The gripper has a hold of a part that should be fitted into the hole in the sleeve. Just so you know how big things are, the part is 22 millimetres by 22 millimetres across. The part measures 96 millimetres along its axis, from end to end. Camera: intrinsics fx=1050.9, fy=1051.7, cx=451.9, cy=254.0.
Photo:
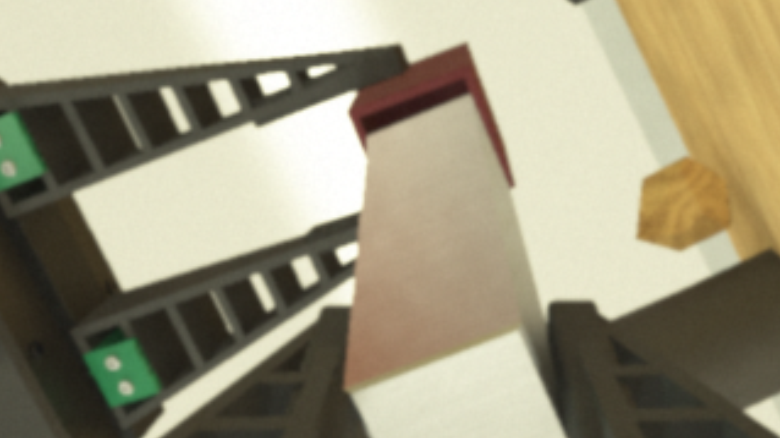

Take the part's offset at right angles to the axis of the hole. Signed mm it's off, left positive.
-2.1 mm

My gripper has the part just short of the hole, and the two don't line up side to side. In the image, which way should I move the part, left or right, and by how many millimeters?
Left, 2.1 mm

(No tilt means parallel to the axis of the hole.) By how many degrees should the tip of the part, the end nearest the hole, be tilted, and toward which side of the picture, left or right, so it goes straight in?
2° to the right

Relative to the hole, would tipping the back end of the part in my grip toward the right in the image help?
No

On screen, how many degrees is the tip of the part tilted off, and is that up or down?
7°, up

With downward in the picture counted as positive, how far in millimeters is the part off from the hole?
-2.5 mm

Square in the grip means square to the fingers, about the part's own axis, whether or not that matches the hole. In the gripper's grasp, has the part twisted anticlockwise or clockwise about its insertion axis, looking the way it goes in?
Anticlockwise

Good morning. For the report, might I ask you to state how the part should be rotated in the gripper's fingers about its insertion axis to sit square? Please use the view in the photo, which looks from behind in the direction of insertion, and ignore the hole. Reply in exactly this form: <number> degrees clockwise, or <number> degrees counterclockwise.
21 degrees clockwise
